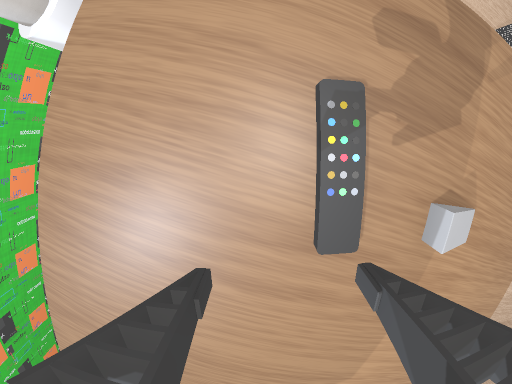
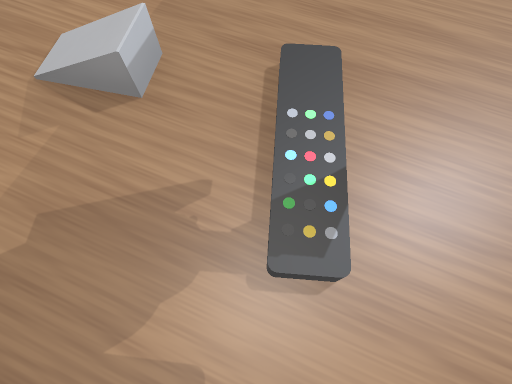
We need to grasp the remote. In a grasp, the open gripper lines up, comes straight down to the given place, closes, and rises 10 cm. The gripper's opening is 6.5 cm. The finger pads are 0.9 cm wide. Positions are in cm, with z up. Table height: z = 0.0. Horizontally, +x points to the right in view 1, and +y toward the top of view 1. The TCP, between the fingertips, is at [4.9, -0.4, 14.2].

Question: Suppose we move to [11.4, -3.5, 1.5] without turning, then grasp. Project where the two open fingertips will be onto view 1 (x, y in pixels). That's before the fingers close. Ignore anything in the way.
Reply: [305, 234] and [366, 231]

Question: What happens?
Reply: It's held firmly, and lifts cleanly.
